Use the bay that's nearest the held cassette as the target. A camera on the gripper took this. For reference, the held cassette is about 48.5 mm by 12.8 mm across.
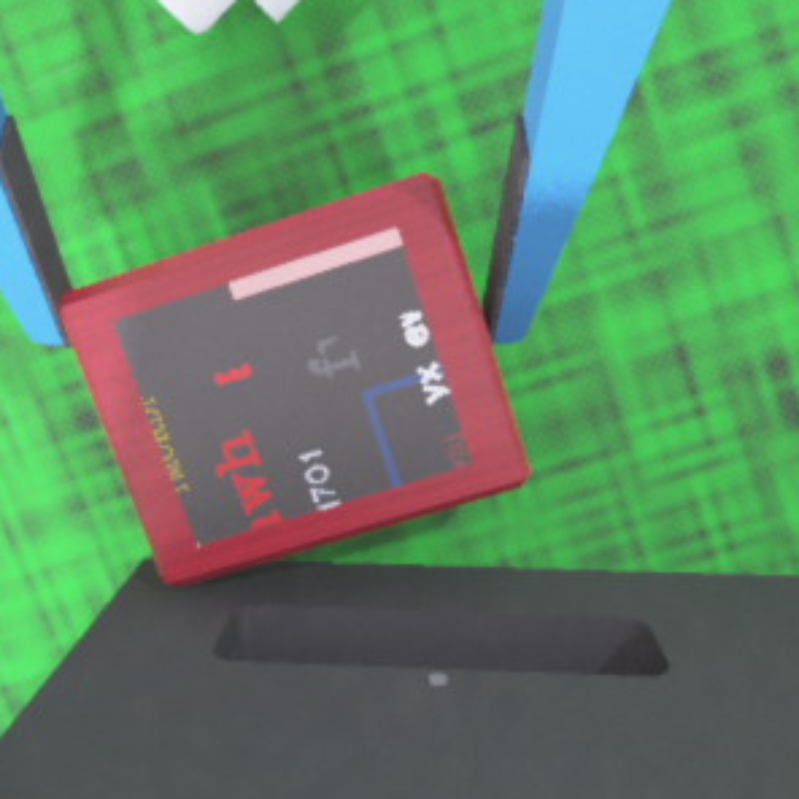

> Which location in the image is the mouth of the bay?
(437,638)
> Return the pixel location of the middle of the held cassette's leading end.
(348,524)
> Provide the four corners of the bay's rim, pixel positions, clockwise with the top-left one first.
(234,604), (645,617), (676,677), (207,660)
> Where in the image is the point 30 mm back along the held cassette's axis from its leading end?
(272,305)
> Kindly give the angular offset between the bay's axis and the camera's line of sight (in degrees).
65.0 degrees
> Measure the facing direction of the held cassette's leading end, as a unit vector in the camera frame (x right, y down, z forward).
[0.31, 0.93, 0.17]
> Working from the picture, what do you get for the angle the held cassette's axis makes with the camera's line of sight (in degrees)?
71.9 degrees
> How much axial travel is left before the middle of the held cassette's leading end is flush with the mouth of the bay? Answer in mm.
9.1 mm
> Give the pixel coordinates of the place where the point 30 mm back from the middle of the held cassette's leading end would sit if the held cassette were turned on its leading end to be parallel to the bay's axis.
(348,293)
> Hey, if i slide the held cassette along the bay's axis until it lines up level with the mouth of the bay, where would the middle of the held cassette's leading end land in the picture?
(348,591)
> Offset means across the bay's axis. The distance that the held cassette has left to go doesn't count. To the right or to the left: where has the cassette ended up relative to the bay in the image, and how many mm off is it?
To the left, 11.0 mm
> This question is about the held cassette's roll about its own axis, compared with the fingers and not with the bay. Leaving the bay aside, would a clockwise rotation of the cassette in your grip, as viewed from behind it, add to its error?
Yes
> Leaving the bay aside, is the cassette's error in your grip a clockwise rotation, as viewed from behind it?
Yes
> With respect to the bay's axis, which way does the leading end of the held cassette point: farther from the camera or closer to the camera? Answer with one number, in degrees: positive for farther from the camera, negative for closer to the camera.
1.2
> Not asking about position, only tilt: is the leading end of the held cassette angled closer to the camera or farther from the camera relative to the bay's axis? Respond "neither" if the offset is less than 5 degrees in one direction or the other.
neither
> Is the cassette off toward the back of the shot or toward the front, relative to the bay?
Toward the back
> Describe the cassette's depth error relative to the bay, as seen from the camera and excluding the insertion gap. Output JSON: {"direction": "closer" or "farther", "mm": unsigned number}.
{"direction": "farther", "mm": 13.6}
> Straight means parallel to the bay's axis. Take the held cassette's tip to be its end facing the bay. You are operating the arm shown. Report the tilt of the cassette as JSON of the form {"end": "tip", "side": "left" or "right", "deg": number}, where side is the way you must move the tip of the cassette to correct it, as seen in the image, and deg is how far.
{"end": "tip", "side": "left", "deg": 18.3}
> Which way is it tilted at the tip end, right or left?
right
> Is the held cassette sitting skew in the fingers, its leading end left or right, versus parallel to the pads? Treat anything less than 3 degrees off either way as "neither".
Right
